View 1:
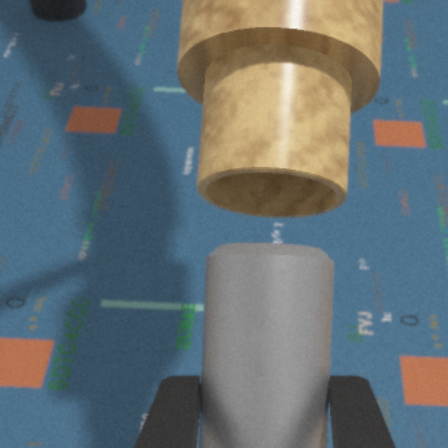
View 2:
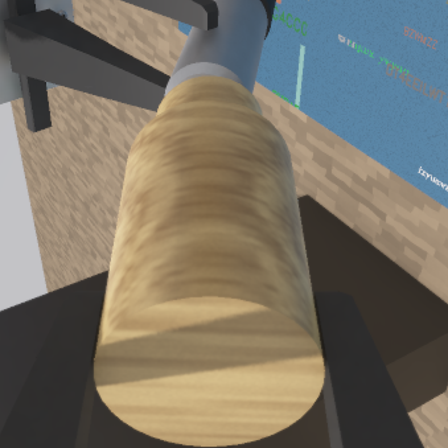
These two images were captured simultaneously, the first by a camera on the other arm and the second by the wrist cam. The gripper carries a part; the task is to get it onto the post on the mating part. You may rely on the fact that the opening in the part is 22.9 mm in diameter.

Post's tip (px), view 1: (270, 249)
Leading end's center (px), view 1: (271, 196)
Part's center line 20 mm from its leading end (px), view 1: (278, 88)
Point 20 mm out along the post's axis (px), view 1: (275, 131)
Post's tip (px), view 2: (205, 106)
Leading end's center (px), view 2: (209, 125)
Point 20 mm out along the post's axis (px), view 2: (192, 147)
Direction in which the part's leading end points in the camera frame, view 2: [0.01, -0.65, 0.76]
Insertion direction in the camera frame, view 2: [0.16, -0.63, 0.76]
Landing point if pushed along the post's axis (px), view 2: (214, 106)
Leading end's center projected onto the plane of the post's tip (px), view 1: (269, 250)
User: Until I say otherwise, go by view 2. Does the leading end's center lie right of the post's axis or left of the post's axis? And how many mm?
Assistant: 2.3 mm right
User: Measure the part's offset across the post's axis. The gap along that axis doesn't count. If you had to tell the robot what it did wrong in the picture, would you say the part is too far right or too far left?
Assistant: I'd say it's too far right.
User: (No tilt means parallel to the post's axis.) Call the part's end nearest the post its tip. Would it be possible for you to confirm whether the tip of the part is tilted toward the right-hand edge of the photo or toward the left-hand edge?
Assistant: It is tilted toward the left-hand edge.
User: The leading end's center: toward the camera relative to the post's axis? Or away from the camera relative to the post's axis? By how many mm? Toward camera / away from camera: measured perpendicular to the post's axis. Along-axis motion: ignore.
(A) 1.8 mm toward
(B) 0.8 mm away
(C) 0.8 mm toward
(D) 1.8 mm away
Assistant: C
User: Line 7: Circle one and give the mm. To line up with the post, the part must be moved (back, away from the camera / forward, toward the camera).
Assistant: Back, away from the camera, 0.8 mm
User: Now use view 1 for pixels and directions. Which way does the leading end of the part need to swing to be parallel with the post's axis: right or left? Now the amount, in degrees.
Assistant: 1° right
